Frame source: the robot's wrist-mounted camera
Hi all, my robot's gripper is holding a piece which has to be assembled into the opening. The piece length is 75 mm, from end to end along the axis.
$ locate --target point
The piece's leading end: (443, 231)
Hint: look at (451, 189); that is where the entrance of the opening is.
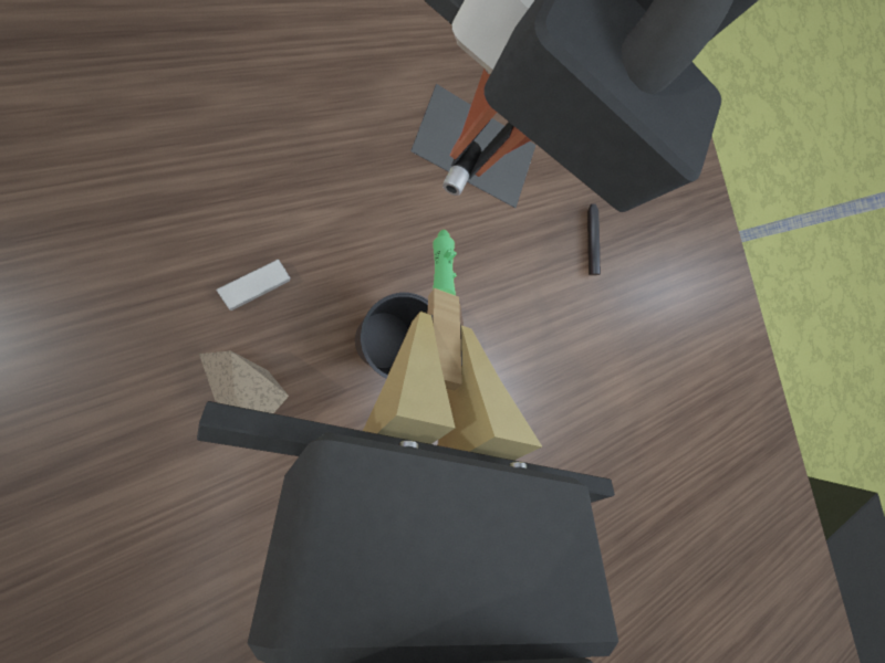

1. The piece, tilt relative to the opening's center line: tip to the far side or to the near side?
far side
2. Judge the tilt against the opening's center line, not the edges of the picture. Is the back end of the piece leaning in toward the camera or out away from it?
toward
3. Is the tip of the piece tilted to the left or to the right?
The tip is tilted to the left.
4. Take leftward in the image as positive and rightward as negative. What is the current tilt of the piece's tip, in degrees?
17.0°
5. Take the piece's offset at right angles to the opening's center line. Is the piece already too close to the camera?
No
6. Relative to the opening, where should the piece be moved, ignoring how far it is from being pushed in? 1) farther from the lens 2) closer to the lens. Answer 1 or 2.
2
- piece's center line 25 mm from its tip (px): (443, 273)
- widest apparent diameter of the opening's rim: 12 px
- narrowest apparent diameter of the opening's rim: 6 px
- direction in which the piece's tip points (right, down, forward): [0.00, -0.81, 0.59]
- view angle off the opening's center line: 60.1°
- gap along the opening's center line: 18.1 mm
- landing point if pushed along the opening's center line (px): (460, 198)
